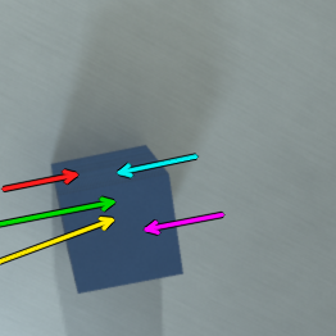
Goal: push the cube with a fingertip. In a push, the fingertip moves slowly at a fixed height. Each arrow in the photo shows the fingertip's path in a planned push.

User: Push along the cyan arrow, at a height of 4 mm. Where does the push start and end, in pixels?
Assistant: From [195, 156] to [119, 172]

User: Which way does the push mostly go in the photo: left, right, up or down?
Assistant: left

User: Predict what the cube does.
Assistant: It slides, and turns counterclockwise by about 30° (seen from above).
